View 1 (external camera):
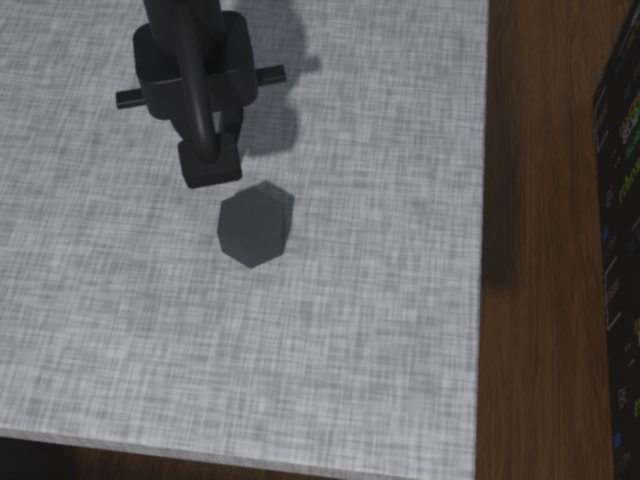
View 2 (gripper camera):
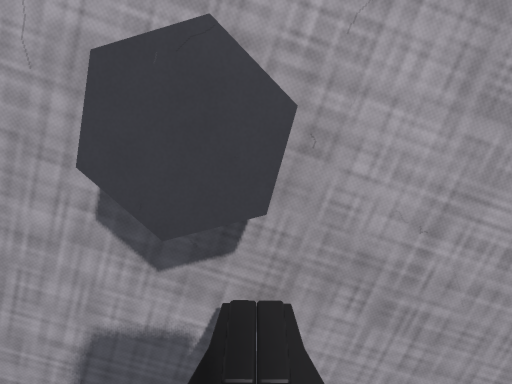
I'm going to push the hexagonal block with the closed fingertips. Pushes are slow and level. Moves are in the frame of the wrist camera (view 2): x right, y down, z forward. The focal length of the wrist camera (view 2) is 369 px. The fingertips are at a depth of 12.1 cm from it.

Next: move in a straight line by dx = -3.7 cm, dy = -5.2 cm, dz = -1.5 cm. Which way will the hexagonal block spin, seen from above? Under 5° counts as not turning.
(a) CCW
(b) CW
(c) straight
b
